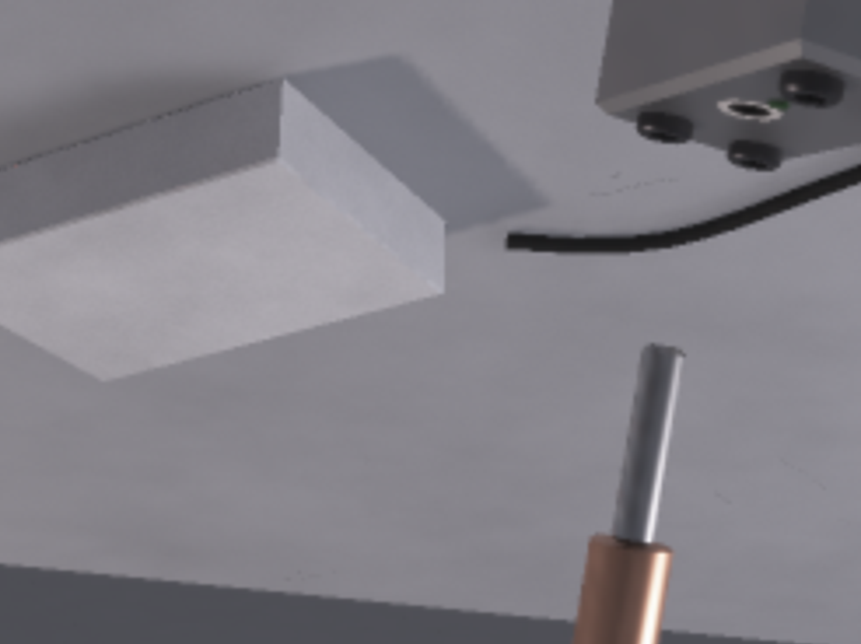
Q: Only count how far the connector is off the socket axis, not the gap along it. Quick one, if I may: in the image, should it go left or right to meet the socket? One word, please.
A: right
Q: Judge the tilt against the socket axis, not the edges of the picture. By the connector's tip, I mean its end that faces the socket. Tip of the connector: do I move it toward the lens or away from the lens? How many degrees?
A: Away from the lens, 9°
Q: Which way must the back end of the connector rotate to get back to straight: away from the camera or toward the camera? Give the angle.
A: Toward the camera, 9°
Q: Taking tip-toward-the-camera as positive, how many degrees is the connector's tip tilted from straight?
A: 9 degrees
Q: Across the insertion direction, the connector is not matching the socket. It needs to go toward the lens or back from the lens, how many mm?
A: Back from the lens, 6.7 mm.
